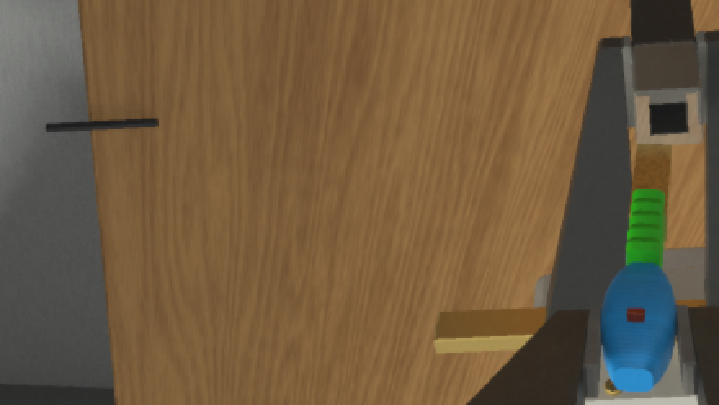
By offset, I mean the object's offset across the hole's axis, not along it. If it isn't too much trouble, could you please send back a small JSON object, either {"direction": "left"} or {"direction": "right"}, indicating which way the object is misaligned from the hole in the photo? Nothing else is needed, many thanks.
{"direction": "left"}
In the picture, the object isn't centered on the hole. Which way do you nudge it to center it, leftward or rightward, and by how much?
Rightward, 3.2 mm
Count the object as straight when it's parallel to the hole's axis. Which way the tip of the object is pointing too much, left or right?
It points too much to the right.
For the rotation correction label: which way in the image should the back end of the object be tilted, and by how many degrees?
Right, 5.6°
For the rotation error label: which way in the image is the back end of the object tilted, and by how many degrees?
Left, 5.6°
